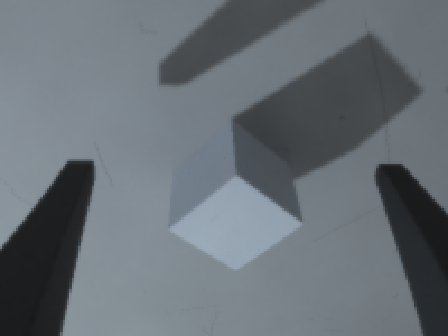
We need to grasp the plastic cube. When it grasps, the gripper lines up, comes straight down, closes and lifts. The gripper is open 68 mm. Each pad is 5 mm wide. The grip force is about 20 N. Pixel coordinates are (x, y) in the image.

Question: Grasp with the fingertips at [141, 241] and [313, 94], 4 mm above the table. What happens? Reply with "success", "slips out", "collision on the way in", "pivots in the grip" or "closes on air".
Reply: success
